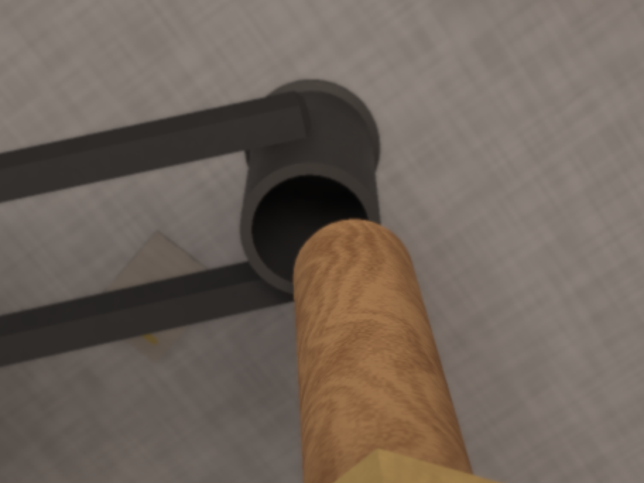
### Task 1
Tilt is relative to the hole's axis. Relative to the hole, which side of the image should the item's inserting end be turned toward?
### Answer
Right
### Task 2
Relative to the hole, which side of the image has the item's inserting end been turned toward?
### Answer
Left
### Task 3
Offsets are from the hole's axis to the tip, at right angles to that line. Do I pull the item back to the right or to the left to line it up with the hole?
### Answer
left
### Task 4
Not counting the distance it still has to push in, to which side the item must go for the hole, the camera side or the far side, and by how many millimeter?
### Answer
To the camera side, 2.9 mm.
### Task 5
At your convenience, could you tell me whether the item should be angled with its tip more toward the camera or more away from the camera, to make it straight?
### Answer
Toward
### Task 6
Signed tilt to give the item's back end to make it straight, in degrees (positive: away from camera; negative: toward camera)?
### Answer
+3°
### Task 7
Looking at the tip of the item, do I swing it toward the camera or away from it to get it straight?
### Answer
Toward
